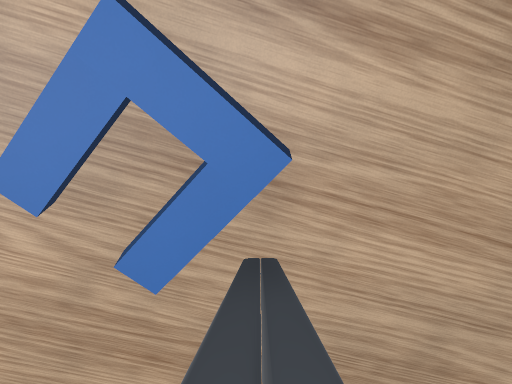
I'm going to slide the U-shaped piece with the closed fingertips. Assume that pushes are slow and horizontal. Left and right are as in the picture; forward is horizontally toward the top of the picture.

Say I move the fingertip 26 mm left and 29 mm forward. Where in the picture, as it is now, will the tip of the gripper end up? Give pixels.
[193, 200]

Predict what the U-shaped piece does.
It slides along with almost no turn.

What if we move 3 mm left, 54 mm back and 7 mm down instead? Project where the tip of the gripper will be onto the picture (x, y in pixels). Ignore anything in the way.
[253, 341]
